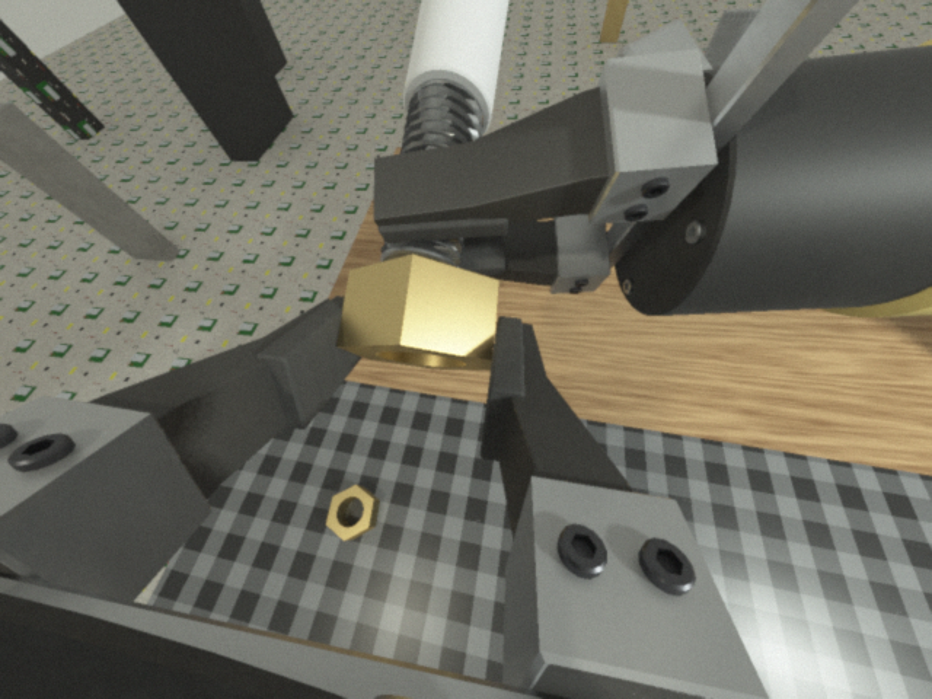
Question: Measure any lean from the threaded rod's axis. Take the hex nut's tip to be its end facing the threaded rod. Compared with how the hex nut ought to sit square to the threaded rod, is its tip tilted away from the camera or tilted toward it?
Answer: Away from the camera

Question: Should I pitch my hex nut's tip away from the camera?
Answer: No.

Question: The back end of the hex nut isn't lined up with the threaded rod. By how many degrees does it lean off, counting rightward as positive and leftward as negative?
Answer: +2.1°

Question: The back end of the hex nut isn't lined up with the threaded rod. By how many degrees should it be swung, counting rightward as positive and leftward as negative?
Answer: -2.1°

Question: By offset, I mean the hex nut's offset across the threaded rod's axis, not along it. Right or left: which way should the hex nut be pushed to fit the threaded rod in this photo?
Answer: It should be pushed to the left.

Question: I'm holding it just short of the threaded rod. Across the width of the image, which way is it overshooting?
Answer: To the right.
